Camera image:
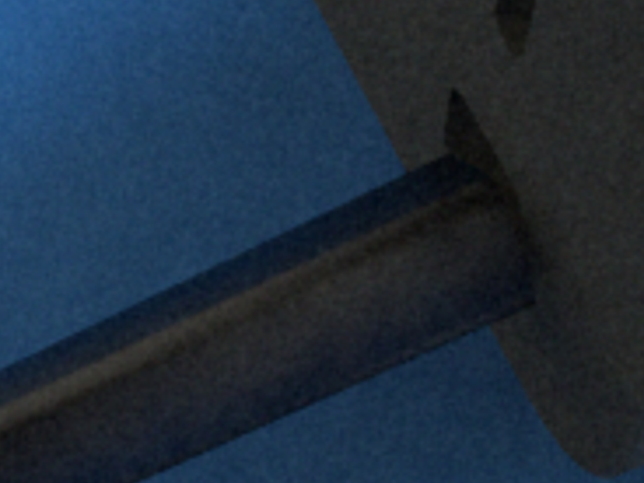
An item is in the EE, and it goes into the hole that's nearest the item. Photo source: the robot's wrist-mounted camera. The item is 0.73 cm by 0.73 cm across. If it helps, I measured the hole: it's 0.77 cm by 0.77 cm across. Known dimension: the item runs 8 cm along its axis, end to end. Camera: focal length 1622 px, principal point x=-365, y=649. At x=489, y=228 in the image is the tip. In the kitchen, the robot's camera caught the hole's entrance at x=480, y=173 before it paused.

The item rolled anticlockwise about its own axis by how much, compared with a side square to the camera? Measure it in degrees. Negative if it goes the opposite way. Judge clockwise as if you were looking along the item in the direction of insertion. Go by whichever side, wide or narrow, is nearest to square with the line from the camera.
-23
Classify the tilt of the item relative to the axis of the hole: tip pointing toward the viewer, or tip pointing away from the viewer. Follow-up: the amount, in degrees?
1 deg away
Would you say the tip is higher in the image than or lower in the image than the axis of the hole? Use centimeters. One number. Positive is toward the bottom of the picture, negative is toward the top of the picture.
0.27
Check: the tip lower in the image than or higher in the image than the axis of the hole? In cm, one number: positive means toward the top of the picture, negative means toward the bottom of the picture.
-0.27
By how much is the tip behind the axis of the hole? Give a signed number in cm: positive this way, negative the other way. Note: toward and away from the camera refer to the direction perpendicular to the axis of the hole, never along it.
-0.23
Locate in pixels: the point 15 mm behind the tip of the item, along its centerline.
x=198, y=364
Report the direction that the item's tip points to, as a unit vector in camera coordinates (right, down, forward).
[0.87, -0.40, -0.29]
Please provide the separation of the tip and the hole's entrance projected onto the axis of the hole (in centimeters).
0.11
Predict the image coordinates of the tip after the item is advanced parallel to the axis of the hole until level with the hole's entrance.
x=513, y=217
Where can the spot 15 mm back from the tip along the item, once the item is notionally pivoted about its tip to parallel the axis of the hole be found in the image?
x=196, y=360
